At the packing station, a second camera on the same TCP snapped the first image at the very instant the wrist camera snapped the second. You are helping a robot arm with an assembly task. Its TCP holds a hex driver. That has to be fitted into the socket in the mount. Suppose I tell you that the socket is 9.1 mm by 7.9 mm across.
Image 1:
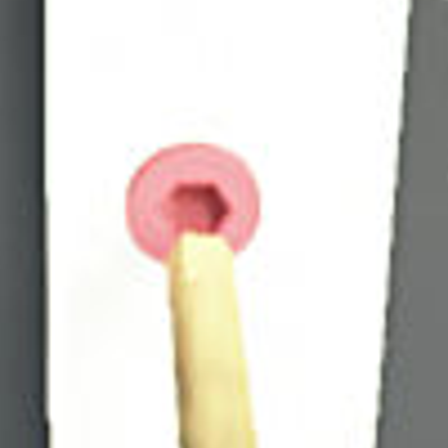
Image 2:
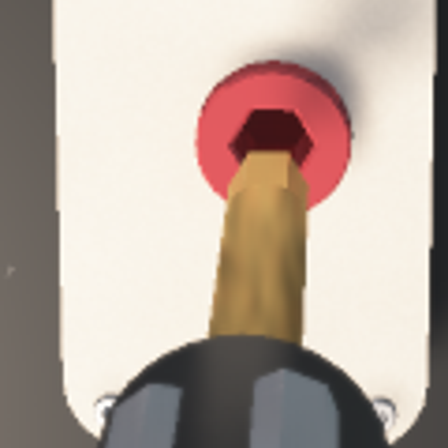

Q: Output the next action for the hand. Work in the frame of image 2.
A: It's lined up and straight, so slide it straight in.
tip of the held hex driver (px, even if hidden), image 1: (199, 260)
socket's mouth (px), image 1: (194, 213)
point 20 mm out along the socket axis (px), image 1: (204, 304)
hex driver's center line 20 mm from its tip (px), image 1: (209, 362)
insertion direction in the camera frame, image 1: [0.00, -0.40, 0.92]
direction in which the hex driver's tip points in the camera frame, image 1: [0.00, -0.40, 0.91]
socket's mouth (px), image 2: (273, 145)
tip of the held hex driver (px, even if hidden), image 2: (269, 184)
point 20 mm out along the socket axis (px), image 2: (265, 219)
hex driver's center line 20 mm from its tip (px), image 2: (261, 265)
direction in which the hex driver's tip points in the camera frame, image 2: [0.01, -0.23, 0.97]
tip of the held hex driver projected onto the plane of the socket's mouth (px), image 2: (272, 145)
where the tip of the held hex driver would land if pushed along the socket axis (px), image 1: (194, 213)
